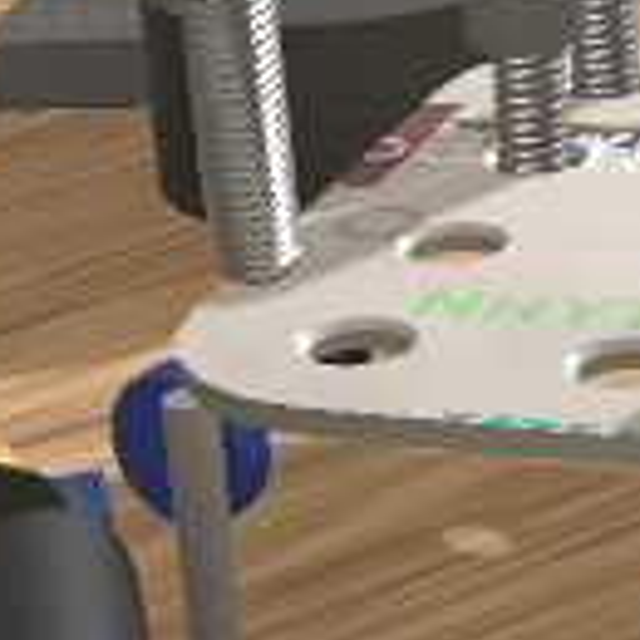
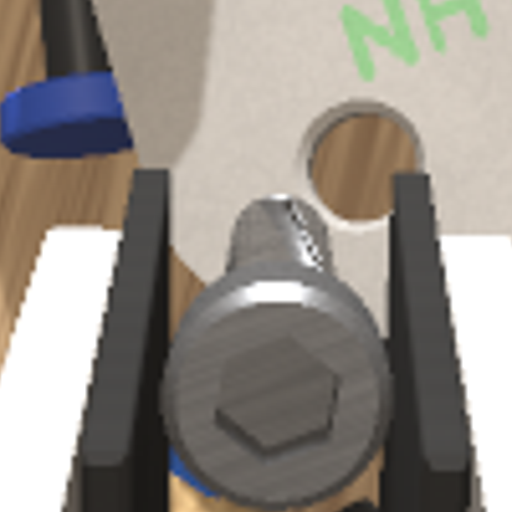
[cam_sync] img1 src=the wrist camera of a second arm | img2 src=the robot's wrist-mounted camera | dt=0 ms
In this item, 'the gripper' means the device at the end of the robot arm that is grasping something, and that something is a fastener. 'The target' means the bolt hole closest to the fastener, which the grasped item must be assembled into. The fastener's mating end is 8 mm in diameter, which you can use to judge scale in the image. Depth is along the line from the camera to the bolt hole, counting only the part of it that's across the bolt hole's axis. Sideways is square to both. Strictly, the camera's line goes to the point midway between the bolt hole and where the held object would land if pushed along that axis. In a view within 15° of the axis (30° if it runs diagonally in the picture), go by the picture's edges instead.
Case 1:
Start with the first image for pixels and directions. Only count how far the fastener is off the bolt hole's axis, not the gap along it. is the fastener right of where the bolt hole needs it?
no
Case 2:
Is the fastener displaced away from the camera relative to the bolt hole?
No
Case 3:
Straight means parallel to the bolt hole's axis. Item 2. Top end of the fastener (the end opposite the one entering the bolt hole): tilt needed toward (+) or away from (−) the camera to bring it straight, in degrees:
-23°
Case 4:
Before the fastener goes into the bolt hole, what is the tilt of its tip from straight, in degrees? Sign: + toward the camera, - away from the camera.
-23°
